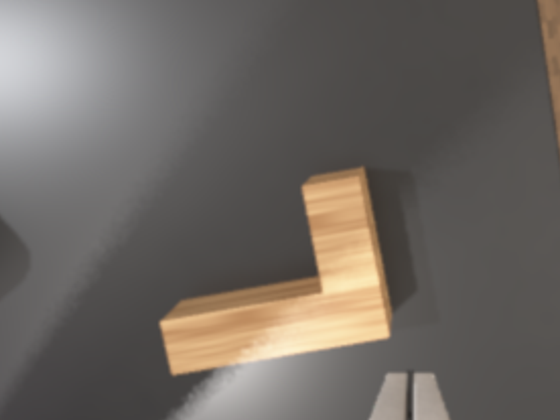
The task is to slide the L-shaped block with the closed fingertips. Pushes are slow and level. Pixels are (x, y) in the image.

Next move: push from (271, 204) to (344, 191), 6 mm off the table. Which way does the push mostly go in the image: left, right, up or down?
right

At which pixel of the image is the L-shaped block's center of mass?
(301, 288)

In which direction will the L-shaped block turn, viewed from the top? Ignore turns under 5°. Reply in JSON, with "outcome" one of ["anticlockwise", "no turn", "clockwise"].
{"outcome": "clockwise"}
